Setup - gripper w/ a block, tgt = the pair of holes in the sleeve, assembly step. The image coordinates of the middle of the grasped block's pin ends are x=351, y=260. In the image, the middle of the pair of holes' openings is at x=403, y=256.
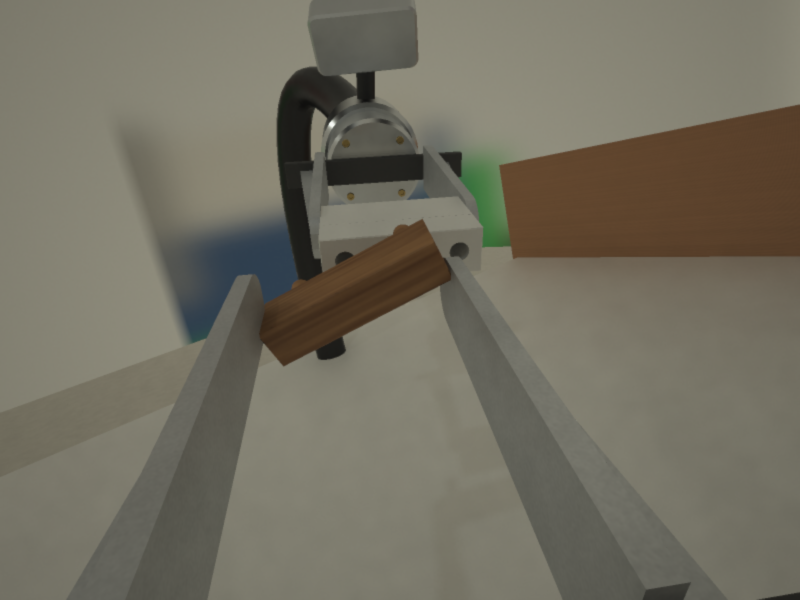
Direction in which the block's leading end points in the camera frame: [-0.12, -0.48, 0.87]
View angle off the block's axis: 23.8 deg
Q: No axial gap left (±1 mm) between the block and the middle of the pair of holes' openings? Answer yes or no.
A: Yes
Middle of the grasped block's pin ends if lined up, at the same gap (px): x=403, y=256
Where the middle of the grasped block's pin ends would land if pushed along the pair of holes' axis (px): x=351, y=260
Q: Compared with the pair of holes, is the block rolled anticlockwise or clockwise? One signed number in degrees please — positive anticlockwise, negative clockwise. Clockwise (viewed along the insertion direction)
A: 25.4
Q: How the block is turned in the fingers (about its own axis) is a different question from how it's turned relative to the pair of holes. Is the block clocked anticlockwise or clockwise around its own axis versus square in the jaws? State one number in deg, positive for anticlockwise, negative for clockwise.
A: 25.4
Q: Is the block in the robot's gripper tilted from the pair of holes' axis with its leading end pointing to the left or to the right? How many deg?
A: 0.0 deg
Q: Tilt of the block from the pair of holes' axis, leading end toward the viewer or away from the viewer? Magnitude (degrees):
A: 0.0 deg
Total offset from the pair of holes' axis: 19.6 mm
